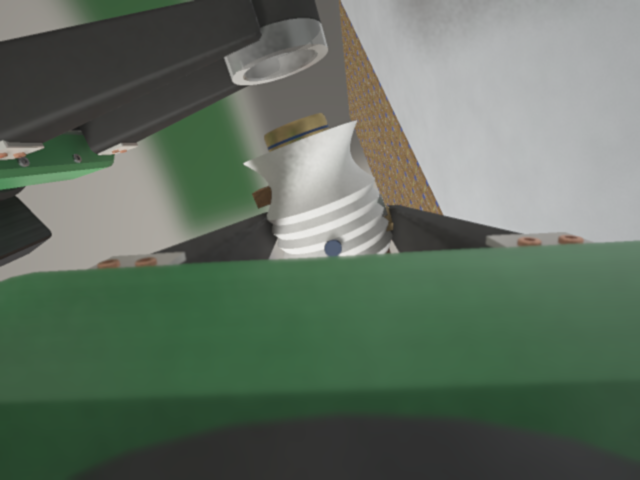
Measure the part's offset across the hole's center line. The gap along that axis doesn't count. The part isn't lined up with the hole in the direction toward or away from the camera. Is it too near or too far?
Too near
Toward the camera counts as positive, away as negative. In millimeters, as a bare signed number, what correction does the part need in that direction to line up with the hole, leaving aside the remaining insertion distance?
-7.9
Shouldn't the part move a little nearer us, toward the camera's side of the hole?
No
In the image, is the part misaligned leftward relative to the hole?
Yes
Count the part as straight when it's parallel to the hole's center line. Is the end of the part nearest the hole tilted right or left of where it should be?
left
